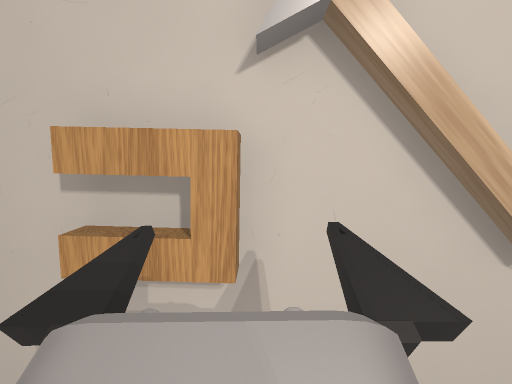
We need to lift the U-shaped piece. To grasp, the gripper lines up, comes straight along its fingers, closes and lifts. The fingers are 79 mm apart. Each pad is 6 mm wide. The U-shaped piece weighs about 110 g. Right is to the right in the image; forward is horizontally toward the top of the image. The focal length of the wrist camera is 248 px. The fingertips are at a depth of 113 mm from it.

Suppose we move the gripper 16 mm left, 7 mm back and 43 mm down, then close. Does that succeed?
Yes

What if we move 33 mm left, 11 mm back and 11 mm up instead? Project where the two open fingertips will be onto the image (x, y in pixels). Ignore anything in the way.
[66, 261] and [254, 258]

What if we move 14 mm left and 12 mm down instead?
[136, 223] and [292, 220]
